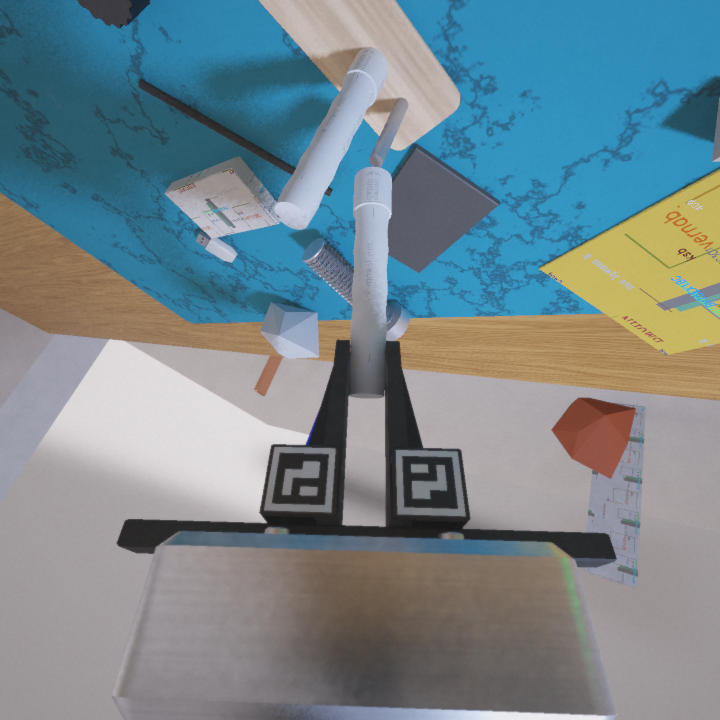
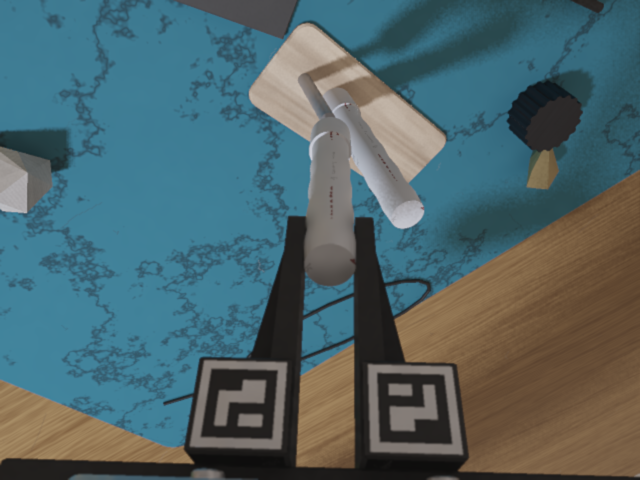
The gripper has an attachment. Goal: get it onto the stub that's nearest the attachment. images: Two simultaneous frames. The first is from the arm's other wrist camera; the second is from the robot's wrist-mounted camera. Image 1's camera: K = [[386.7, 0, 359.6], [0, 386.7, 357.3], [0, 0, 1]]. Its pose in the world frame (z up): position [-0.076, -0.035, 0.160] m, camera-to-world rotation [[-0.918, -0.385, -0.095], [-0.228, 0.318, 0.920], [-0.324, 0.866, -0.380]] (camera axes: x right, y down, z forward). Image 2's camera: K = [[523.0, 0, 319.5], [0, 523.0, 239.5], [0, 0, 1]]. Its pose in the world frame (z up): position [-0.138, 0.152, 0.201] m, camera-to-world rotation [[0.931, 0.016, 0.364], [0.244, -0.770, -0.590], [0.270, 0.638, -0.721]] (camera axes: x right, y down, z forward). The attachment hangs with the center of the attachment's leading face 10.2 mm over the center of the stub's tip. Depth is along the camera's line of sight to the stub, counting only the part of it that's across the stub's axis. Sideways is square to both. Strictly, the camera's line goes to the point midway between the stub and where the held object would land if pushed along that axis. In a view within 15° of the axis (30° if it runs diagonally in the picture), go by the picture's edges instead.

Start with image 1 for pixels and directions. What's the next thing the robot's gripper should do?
Tilt the attachment's rear end 19° left and 4° towards the camera, pivoting on its leading end. Move the attachment 1.8 mm left and 1.3 mm away from the camera. Then push it straight on.
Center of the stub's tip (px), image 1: (376, 161)
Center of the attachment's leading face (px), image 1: (373, 179)
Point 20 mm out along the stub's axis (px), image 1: (359, 198)
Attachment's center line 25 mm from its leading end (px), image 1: (371, 240)
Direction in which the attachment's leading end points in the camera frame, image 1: [0.03, -0.97, 0.24]
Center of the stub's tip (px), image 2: (328, 119)
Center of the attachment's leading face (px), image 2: (330, 135)
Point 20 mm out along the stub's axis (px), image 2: (345, 147)
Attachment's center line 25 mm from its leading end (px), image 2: (330, 164)
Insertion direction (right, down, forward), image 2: [-0.27, -0.64, 0.72]
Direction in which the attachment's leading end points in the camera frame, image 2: [0.02, -0.52, 0.85]
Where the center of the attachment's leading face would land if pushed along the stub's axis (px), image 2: (322, 122)
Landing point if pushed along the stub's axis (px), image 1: (381, 160)
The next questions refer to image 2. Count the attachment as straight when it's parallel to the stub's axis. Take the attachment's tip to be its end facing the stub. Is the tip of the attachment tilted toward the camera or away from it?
away
